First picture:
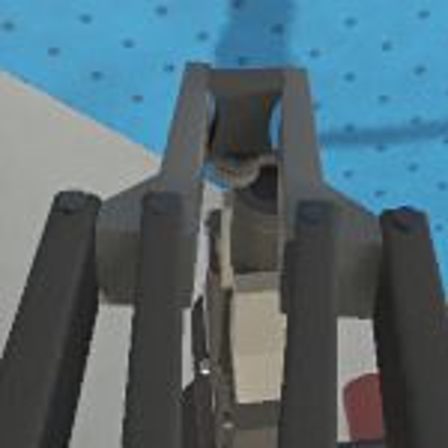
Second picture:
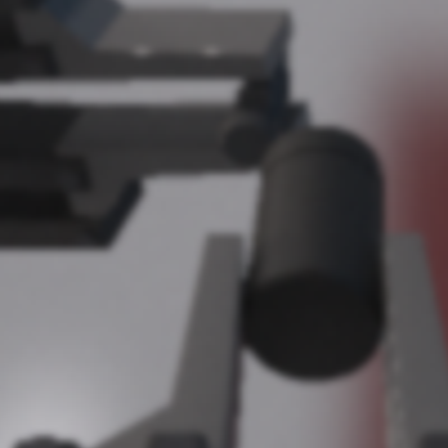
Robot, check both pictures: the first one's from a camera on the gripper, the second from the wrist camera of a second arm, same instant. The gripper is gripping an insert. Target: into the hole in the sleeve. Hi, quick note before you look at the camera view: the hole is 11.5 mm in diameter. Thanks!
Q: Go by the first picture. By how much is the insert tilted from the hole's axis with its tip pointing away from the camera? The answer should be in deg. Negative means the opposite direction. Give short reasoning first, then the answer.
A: If it were straight, the insert would be seen about 35° from end-on
It's seen about 42° from end-on
Its back end leans 42 - 35 = 7° away from the camera, so its tip points toward the camera
Final answer: -7
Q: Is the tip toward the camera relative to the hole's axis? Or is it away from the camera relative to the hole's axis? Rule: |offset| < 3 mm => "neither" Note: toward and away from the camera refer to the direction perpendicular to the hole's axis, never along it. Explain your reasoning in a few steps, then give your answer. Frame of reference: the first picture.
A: The first picture: tip at x=235, y=169, hole at x=271, y=180
The second picture: tip at x=247, y=146, hole at x=322, y=177
Let g be the gap along the axis, d the offset away from the first picture's camera, and s the offset to the right in the first picture
s ≈ -8.5 mm
In the first picture it looks 1.5 mm out along the axis: 0.57 g + 0.82 d + 0.03 s = 1.5
In the second picture it looks -13.9 mm across the axis (right is positive): 0.97 d - 0.25 s = -13.9
Solving: g = 26.8 mm, d = -16.5 mm
Final answer: toward
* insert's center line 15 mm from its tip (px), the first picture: x=241, y=120
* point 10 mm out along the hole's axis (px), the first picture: x=273, y=156
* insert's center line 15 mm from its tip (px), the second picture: x=262, y=98
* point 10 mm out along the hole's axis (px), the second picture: x=325, y=143
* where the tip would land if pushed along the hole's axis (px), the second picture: x=232, y=234
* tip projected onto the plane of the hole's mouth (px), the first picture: x=232, y=237
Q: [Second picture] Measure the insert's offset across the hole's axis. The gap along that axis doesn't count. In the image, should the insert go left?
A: No
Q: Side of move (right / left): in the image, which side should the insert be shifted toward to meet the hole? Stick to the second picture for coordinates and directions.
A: Right
